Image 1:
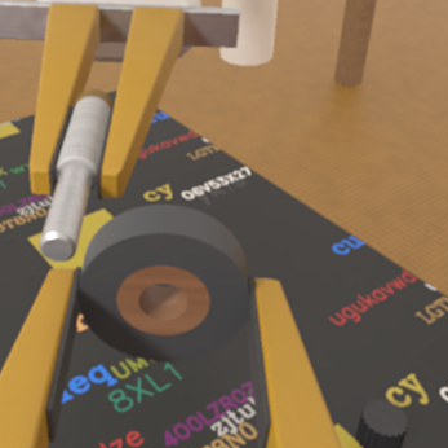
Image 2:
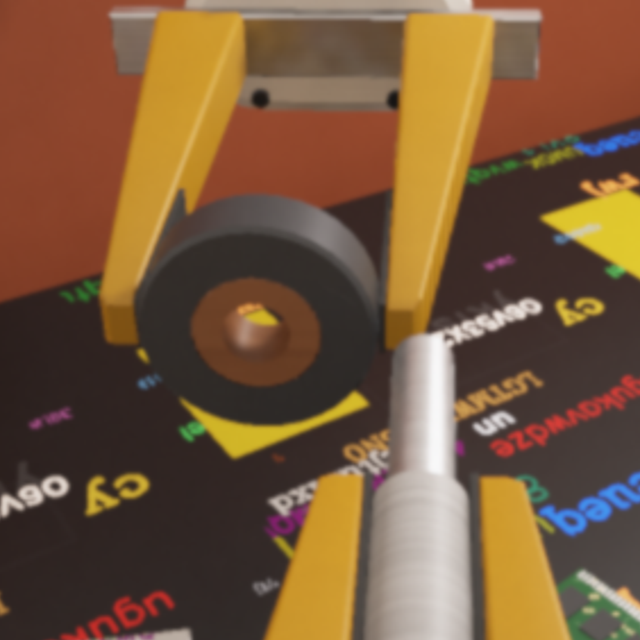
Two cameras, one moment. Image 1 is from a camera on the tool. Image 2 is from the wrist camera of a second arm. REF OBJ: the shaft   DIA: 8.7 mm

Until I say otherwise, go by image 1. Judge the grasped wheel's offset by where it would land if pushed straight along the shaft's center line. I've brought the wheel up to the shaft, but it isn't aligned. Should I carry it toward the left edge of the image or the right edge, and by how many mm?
The left edge, 25 mm
